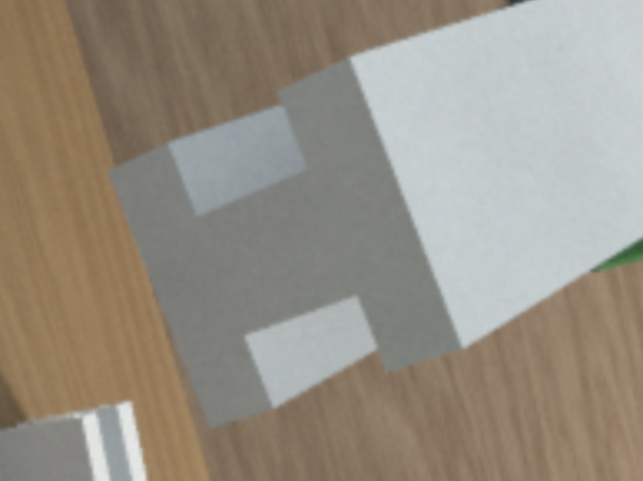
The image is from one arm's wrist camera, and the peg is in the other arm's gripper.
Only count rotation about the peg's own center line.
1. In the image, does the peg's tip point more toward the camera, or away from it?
toward
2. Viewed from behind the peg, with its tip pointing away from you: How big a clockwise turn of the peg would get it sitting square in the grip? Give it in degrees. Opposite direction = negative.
-4
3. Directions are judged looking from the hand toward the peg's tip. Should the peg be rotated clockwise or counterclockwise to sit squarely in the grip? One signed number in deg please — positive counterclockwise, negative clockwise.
4
